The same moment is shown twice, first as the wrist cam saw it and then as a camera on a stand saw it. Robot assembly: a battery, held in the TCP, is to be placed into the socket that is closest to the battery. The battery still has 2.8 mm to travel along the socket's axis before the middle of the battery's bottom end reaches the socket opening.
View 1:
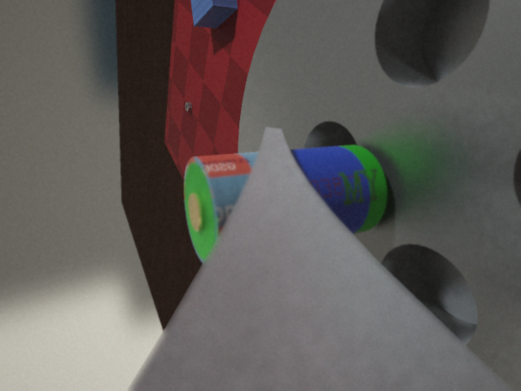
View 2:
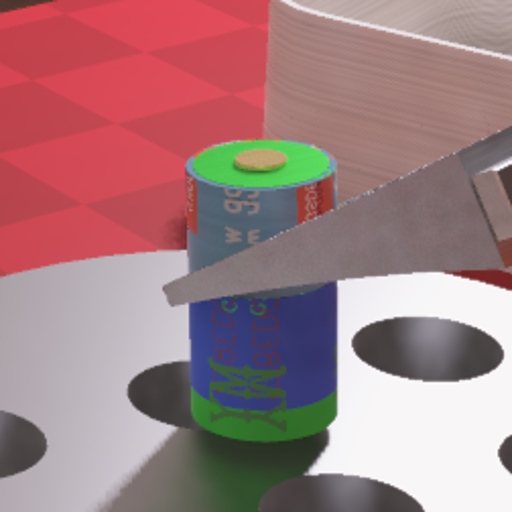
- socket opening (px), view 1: x=329, y=164
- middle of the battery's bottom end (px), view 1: x=354, y=188
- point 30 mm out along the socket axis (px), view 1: x=268, y=173
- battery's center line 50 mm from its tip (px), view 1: x=231, y=206
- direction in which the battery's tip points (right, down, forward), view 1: [0.89, -0.12, 0.44]
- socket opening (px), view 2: x=203, y=394
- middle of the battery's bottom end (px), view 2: x=264, y=411
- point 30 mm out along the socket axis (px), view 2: x=208, y=279
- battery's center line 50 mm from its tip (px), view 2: x=261, y=209
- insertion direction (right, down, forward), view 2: [0.04, 0.92, 0.40]
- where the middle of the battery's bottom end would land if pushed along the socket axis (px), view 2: x=263, y=422
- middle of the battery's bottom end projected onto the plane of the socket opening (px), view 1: x=359, y=187
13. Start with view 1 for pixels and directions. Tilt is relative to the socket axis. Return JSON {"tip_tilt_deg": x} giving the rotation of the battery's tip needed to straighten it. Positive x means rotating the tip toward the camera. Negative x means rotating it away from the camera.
{"tip_tilt_deg": -4}
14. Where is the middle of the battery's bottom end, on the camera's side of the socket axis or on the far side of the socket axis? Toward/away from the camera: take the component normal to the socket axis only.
camera's side
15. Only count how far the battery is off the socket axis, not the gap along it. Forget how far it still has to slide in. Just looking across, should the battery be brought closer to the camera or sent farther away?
farther away
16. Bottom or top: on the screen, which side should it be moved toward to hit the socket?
top
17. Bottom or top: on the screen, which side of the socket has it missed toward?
bottom
